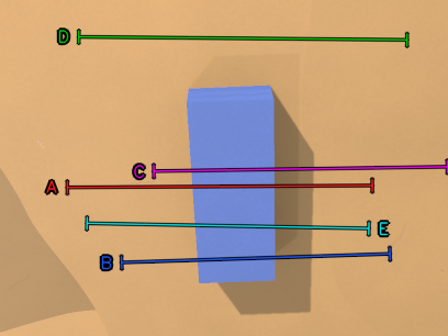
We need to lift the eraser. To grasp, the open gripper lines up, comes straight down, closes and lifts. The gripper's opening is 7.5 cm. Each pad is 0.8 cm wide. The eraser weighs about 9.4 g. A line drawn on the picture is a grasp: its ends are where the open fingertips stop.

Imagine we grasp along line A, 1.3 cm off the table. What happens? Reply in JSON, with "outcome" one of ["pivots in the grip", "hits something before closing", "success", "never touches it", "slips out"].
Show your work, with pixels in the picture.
Open fingertips: [67, 187] and [372, 185]
Way in: clear.
Between the pads: nothing. They close 0.2 cm short of it.
Answer: {"outcome": "never touches it"}
